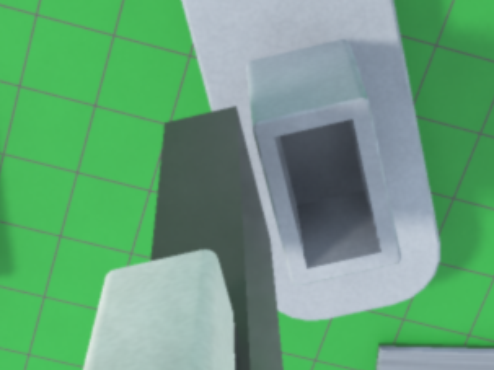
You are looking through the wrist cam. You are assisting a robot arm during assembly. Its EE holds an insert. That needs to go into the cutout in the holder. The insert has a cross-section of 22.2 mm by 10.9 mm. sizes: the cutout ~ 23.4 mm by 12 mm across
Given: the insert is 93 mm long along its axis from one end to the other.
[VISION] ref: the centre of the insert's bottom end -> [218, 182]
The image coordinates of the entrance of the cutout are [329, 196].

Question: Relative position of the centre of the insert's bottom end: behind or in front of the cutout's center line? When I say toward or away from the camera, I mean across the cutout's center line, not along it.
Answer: in front

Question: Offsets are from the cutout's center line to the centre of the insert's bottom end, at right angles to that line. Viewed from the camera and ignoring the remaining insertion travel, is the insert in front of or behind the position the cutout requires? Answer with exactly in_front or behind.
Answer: in_front

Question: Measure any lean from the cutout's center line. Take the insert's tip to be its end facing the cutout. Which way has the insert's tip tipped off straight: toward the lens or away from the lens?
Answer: Away from the lens, by 3°.

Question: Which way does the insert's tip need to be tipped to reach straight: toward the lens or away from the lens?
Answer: Toward the lens, by 3°.

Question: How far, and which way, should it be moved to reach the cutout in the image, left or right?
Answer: 16.3 mm right

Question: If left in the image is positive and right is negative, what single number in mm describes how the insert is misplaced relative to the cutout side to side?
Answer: +16.3 mm
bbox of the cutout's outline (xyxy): [274, 118, 381, 268]
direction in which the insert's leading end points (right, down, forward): [-0.01, -0.39, 0.92]
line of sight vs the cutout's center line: 27°
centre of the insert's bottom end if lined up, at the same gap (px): [330, 203]
